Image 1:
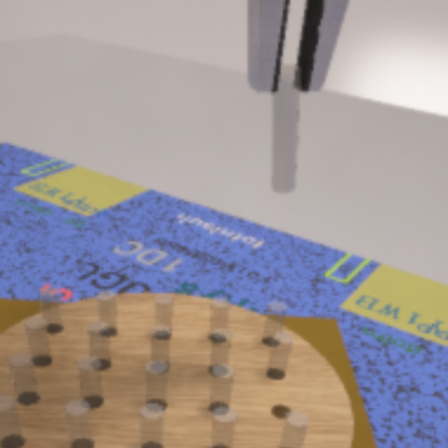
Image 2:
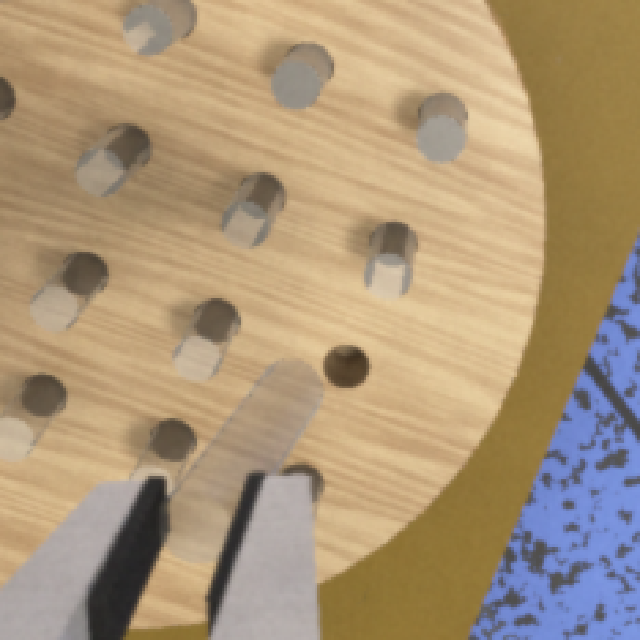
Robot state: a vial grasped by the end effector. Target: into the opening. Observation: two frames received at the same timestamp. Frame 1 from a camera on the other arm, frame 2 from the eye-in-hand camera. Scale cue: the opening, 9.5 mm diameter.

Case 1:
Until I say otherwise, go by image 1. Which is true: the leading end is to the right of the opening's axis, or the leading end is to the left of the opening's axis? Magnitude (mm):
15.9 mm left

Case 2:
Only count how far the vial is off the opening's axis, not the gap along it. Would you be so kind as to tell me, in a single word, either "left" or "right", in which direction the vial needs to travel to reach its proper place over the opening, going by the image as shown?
right

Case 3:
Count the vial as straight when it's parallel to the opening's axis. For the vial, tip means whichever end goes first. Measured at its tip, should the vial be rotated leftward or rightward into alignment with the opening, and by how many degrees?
Leftward, 7.6°

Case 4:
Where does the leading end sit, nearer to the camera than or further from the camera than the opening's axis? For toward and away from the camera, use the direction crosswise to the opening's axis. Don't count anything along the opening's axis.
further

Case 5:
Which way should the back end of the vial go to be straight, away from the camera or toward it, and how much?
Away from the camera, 7.2 degrees.

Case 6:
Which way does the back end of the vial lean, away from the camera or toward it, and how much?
Toward the camera, 7.2 degrees.

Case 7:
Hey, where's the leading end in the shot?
(283, 188)

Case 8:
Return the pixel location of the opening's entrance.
(281, 411)

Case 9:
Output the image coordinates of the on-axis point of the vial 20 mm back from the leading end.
(285, 128)

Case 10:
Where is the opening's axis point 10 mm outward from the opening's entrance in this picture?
(285, 394)

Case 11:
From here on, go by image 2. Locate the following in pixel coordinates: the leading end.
(294, 386)

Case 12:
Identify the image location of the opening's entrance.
(346, 366)

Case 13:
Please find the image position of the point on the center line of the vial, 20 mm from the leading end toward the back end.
(245, 455)

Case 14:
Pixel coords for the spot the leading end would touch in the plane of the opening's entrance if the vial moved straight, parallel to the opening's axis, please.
(346, 218)

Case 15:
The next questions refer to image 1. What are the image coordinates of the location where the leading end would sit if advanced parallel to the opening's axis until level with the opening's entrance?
(253, 370)
